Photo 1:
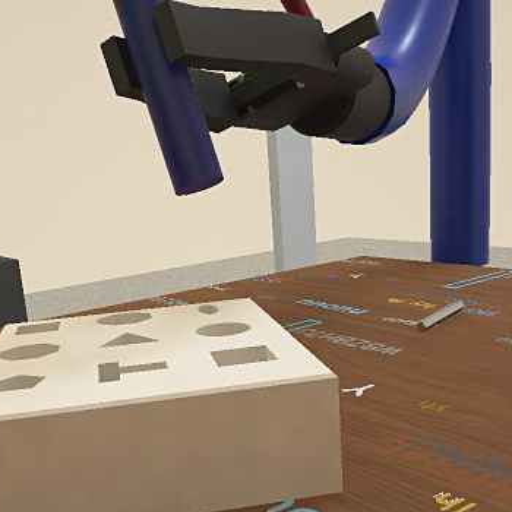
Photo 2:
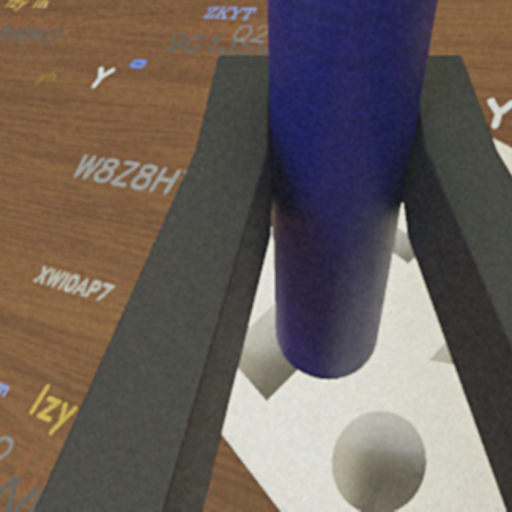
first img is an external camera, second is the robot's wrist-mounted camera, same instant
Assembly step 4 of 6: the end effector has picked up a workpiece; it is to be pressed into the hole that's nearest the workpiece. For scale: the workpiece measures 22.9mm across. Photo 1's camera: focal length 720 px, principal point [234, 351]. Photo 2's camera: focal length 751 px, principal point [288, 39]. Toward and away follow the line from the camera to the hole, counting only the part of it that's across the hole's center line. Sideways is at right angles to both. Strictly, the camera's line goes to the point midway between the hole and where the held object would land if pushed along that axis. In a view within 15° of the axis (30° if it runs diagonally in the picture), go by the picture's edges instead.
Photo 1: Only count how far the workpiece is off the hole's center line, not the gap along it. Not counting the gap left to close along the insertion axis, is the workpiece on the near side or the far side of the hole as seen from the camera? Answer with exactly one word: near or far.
far
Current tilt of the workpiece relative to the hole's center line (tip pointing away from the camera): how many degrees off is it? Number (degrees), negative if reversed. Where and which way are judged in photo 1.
-13
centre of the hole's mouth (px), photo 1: [223, 329]
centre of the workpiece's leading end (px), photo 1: [199, 186]
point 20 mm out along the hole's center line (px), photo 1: [219, 287]
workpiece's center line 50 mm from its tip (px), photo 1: [164, 78]
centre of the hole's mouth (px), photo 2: [378, 460]
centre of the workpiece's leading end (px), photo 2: [326, 327]
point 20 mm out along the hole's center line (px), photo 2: [359, 429]
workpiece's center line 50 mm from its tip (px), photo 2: [336, 194]
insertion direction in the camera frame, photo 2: [0.31, 0.74, 0.60]
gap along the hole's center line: 65.9 mm
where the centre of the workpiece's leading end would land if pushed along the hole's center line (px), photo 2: [394, 450]
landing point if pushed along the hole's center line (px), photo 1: [212, 329]
